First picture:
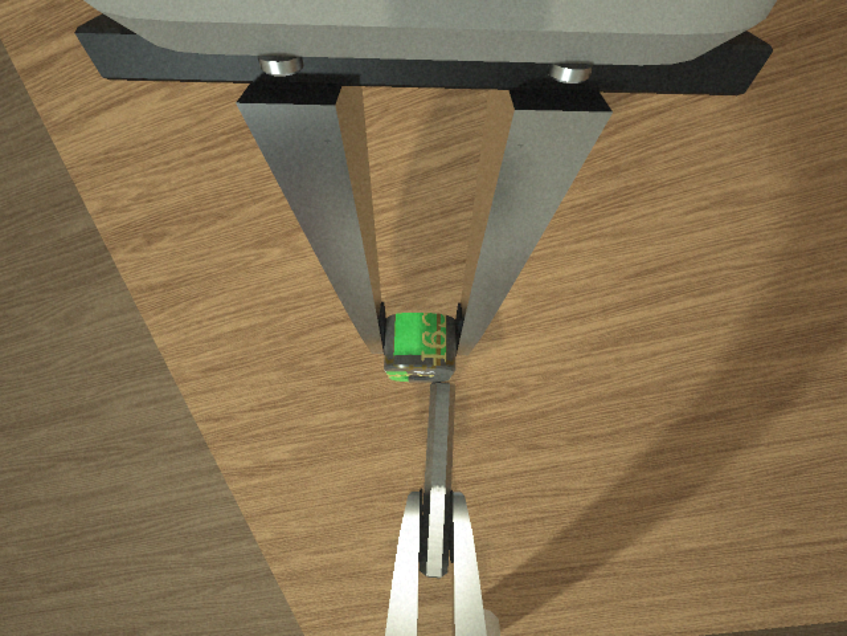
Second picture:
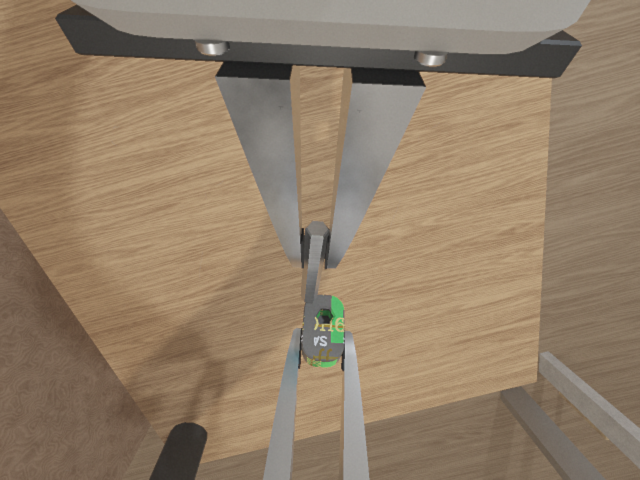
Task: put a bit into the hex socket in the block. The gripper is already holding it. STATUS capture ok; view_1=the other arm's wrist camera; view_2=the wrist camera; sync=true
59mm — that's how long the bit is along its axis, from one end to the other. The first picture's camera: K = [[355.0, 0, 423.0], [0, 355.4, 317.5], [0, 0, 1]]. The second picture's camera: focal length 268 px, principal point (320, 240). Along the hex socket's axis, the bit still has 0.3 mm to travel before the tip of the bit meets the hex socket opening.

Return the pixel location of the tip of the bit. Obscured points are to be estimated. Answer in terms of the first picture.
(443, 383)
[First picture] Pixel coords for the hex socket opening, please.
(418, 378)
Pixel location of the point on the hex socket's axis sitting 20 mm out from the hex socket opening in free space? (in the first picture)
(417, 440)
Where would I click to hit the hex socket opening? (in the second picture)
(324, 315)
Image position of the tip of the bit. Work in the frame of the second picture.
(308, 296)
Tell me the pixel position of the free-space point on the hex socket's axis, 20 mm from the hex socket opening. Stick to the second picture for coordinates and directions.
(326, 299)
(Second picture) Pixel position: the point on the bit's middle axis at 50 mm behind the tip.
(315, 243)
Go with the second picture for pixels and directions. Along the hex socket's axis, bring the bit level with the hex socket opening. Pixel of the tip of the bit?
(308, 296)
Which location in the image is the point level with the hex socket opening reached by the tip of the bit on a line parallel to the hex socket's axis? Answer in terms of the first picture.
(443, 382)
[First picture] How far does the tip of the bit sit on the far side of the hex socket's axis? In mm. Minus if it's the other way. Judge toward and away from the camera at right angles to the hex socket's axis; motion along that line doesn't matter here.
+10.4
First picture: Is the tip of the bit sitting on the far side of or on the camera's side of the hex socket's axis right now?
far side
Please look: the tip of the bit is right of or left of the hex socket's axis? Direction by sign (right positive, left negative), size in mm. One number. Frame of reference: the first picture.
+8.7
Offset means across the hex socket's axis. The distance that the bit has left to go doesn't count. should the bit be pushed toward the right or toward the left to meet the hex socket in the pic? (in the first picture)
toward the left
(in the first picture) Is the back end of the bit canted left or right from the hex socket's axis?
left
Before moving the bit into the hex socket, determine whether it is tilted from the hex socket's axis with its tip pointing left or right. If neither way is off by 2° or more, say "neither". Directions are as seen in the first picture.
right
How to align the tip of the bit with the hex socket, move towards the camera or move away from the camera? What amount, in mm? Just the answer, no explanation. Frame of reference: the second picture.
towards, 10.0 mm
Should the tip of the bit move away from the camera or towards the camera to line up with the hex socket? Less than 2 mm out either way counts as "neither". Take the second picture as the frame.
towards
